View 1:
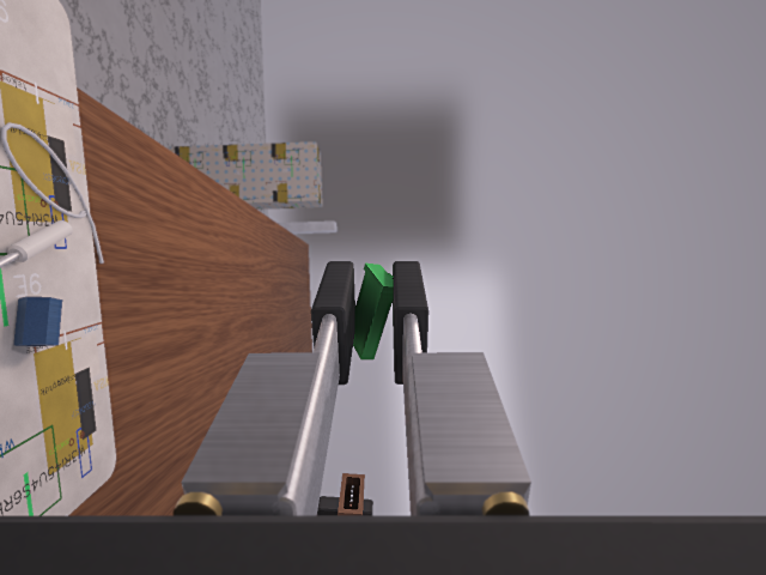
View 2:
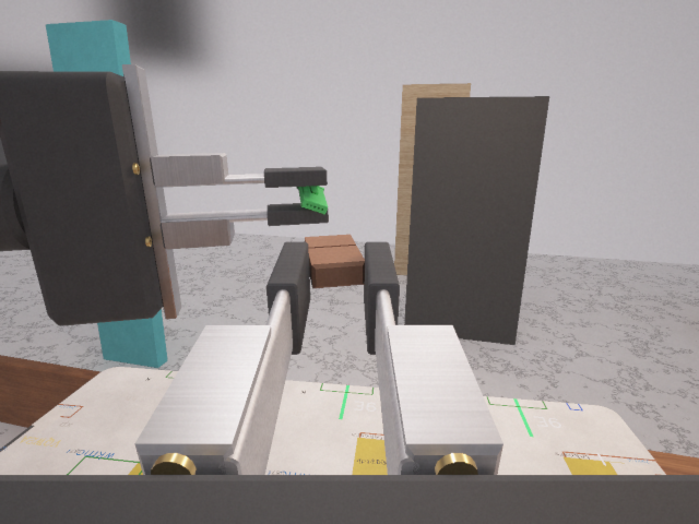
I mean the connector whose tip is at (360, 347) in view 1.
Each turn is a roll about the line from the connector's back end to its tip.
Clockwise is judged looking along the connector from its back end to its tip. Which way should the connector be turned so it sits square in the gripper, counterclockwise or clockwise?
clockwise
